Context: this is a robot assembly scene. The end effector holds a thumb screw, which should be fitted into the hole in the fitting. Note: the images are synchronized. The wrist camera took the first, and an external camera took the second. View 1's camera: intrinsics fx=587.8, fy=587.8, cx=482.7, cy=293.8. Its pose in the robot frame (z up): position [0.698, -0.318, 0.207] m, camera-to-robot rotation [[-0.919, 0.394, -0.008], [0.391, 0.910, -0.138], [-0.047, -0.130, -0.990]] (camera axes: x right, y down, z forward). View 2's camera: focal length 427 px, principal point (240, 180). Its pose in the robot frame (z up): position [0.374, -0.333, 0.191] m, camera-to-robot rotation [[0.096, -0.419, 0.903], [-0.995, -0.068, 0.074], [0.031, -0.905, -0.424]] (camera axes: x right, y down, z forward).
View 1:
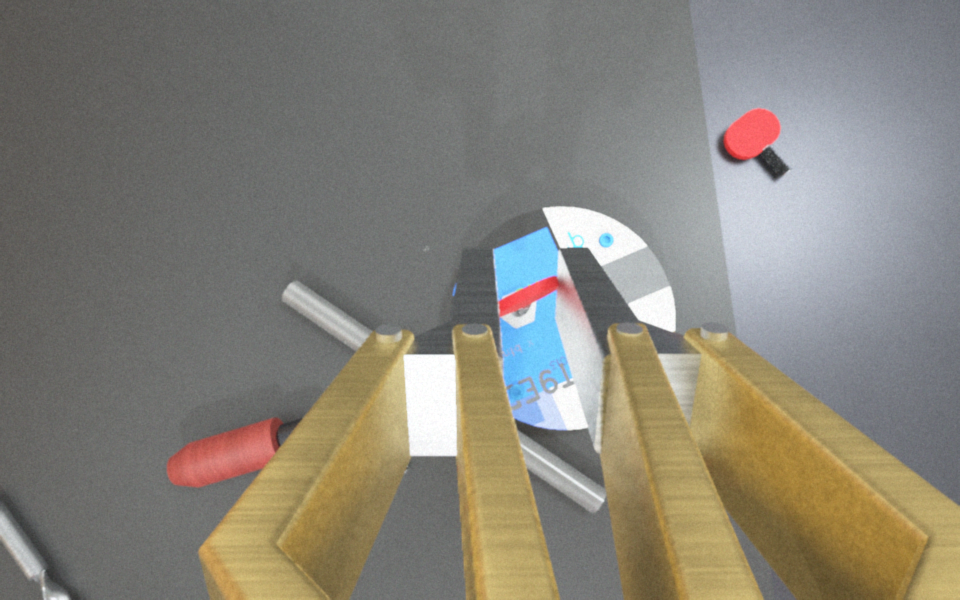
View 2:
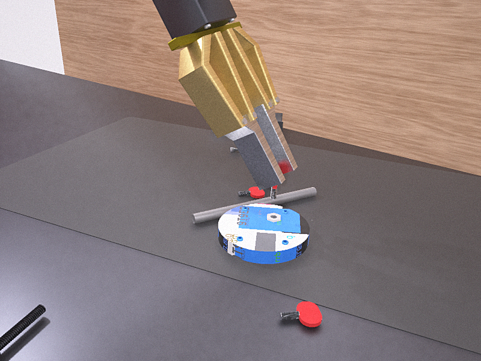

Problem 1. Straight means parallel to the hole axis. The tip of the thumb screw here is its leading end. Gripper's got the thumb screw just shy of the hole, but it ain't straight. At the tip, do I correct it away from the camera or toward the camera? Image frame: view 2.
Toward

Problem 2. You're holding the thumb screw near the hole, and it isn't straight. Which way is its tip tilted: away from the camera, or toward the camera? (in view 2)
away

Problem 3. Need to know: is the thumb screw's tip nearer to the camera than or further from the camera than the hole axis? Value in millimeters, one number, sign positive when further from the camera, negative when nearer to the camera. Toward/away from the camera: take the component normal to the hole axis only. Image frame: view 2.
0.0

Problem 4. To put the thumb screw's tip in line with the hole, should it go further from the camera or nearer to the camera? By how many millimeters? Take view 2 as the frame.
0.0 mm
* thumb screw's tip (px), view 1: (520, 307)
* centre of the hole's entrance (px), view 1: (518, 308)
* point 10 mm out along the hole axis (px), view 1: (518, 305)
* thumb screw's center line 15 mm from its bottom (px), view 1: (524, 299)
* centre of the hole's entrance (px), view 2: (273, 216)
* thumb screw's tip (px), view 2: (273, 198)
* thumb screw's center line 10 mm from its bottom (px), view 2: (274, 187)
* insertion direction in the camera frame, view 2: [-0.03, 0.91, 0.42]
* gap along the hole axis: 17.4 mm
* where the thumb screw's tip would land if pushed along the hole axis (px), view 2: (272, 216)
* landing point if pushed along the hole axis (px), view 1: (519, 313)

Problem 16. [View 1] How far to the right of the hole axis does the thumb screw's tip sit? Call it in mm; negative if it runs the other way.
0.6
